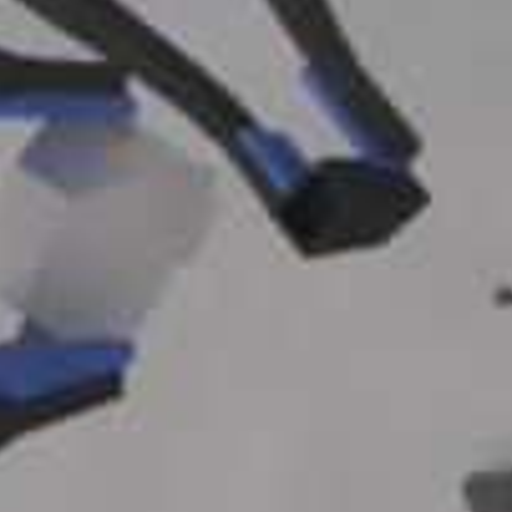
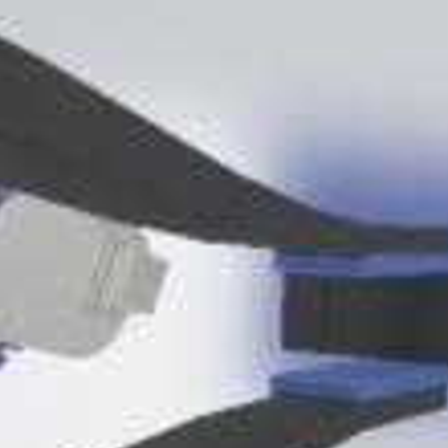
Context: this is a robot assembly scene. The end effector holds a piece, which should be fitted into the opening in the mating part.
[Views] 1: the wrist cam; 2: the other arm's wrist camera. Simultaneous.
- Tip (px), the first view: x=192, y=217
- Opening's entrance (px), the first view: x=312, y=208
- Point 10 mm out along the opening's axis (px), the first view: x=278, y=211
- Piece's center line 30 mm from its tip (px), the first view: x=26, y=231
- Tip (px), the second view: x=145, y=282
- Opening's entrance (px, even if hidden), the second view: x=307, y=305
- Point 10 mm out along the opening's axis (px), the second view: x=249, y=300
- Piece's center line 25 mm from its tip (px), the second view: x=23, y=274
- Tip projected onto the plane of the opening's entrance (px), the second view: x=299, y=293
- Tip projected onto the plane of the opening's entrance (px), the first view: x=298, y=208
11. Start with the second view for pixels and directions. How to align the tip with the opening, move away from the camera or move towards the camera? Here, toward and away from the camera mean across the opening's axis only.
Away
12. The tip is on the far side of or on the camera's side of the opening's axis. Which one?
Camera's side
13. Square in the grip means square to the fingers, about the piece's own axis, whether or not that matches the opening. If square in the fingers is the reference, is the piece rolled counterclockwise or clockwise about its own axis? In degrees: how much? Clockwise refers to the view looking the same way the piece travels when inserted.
Clockwise, 28°
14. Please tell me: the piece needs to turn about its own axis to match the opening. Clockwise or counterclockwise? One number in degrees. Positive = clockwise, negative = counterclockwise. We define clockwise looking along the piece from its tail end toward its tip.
+19
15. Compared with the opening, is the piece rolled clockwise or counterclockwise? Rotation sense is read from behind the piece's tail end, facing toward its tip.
Counterclockwise
